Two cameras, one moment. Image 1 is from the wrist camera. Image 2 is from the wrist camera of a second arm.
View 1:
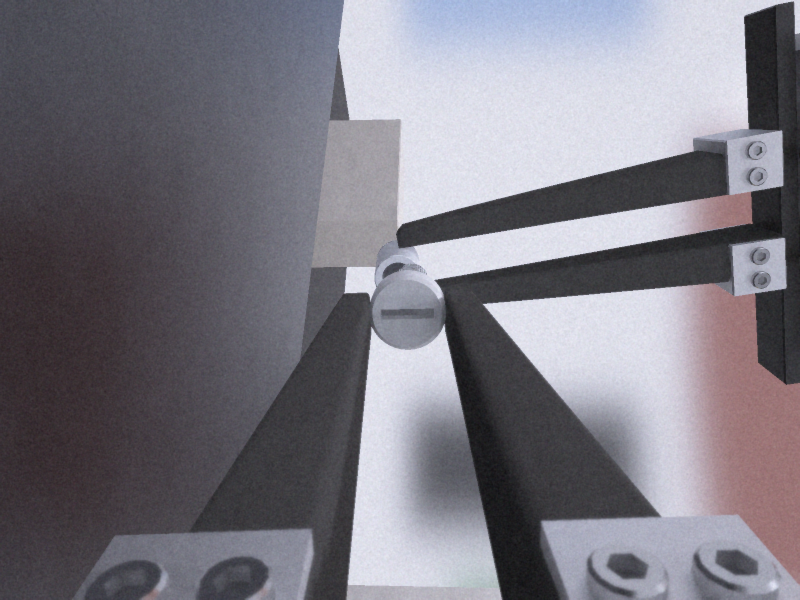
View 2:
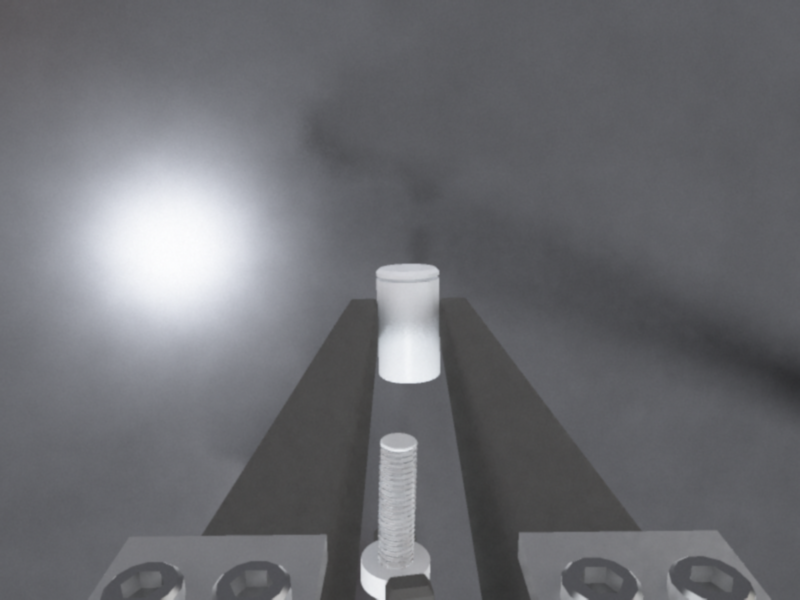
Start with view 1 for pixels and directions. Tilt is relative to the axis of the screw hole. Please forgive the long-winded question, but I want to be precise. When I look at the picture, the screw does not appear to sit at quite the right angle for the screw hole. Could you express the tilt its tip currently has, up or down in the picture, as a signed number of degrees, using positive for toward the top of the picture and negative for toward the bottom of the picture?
-2°
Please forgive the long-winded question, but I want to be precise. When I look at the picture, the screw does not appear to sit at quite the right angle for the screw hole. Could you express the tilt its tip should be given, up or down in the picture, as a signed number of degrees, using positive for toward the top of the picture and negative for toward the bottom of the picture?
+2°
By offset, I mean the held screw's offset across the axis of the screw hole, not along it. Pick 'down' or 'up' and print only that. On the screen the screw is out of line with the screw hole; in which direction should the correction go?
down
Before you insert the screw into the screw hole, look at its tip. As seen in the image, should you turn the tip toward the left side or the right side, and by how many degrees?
The left side, 3 degrees
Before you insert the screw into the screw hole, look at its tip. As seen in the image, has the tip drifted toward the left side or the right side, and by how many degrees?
The right side, 3 degrees
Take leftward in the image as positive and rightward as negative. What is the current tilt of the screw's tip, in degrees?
-3°
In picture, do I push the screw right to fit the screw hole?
No
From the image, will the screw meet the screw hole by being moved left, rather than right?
Yes
